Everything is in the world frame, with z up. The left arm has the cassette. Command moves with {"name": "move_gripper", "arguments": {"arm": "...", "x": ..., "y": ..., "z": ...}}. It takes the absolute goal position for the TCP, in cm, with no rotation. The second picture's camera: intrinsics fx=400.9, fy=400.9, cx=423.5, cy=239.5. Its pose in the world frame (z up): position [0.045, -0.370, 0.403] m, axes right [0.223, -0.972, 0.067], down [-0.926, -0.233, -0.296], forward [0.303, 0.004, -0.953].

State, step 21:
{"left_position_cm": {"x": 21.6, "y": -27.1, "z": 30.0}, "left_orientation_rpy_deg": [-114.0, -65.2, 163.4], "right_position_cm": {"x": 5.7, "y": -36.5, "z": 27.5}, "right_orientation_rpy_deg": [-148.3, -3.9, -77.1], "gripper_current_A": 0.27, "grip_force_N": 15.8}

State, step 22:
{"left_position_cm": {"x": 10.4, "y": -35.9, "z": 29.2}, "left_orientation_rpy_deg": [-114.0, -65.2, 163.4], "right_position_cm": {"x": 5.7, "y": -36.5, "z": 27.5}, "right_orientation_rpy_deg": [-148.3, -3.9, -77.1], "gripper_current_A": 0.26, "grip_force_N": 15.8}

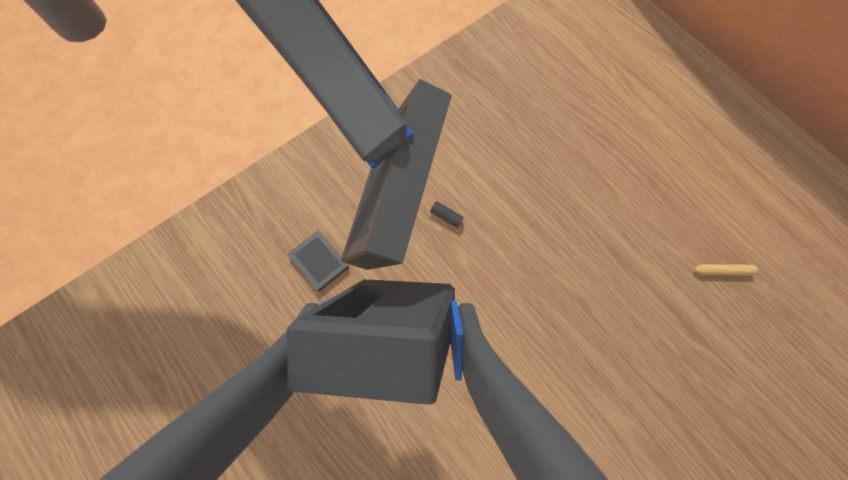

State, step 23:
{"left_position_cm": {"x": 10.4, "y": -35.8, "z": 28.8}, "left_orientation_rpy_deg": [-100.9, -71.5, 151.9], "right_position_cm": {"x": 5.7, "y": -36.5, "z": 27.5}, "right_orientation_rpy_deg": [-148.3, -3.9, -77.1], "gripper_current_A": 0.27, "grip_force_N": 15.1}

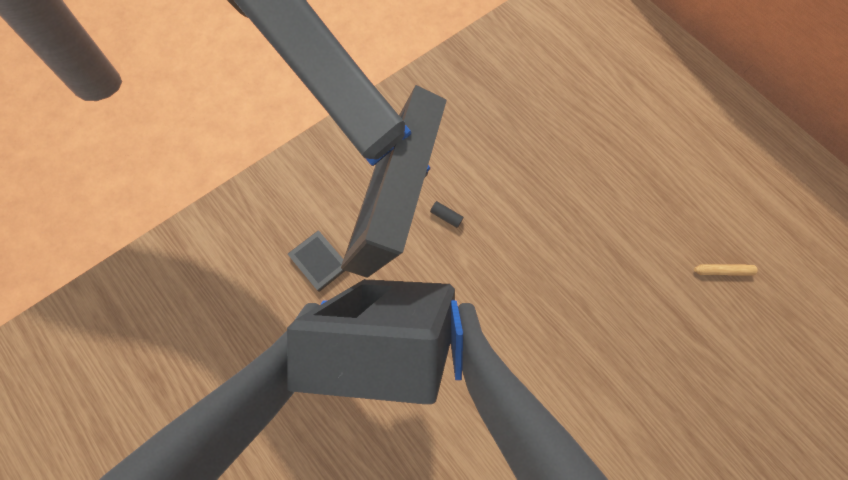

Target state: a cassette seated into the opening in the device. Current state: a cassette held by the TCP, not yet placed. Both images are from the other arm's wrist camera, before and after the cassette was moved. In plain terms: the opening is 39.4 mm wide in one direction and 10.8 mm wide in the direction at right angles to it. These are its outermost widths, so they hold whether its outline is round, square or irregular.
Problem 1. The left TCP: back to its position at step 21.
{"name": "move_gripper", "arguments": {"arm": "left", "x": 21.6, "y": -27.1, "z": 30.0}}
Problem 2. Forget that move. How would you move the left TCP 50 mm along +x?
{"name": "move_gripper", "arguments": {"arm": "left", "x": 15.4, "y": -35.8, "z": 28.8}}
